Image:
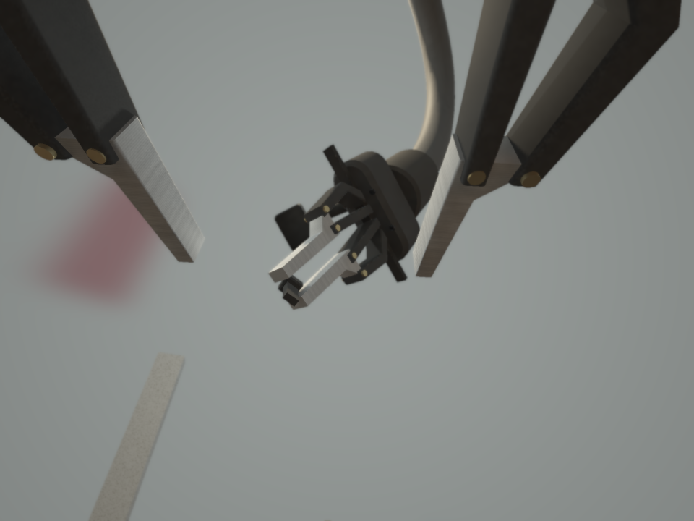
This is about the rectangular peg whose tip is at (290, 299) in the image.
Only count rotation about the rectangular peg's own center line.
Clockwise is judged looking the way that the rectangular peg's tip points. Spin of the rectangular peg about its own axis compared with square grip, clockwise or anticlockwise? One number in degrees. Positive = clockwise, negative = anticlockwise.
+20

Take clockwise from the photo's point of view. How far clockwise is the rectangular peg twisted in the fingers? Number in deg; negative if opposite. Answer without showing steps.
-20

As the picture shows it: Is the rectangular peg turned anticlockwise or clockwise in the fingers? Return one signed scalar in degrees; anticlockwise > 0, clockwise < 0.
+20

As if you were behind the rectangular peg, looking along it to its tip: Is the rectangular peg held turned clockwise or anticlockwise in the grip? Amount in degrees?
20° clockwise
